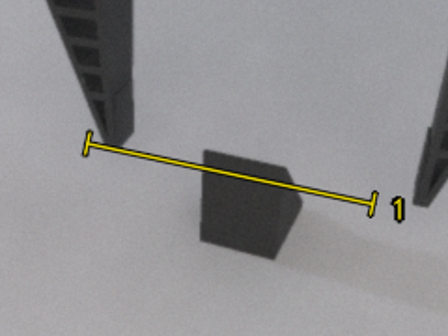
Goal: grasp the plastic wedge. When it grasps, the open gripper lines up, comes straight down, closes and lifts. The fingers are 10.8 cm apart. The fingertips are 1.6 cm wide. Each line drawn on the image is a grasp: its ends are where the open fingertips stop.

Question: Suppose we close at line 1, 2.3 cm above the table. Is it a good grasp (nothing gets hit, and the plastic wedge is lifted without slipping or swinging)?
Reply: Yes
